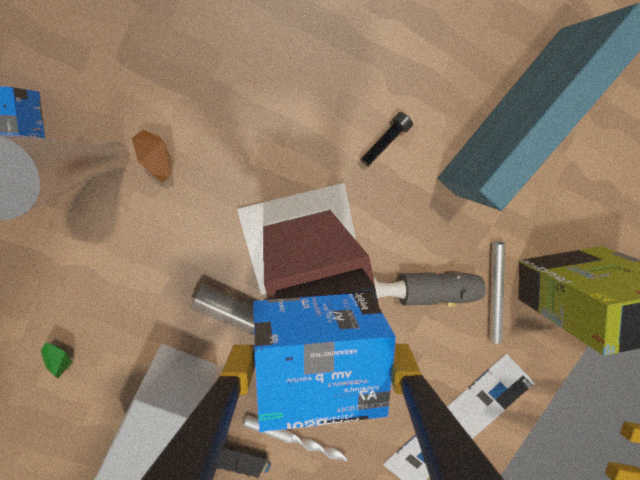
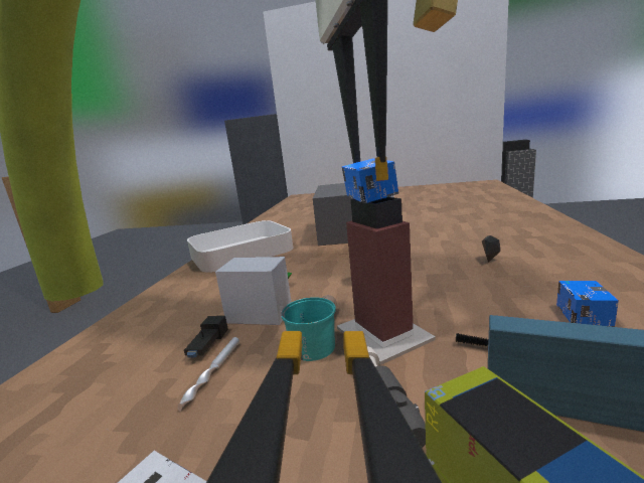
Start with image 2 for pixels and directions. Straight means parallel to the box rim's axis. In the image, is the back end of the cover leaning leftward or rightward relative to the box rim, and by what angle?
Leftward, 5°
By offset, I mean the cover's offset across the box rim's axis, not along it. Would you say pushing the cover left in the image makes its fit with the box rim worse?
Yes
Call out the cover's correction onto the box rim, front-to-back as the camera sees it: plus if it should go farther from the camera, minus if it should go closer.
-7.6 mm
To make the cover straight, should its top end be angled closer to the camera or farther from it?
It should be angled farther from the camera.
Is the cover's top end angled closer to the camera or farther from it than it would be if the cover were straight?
It's angled closer to the camera.
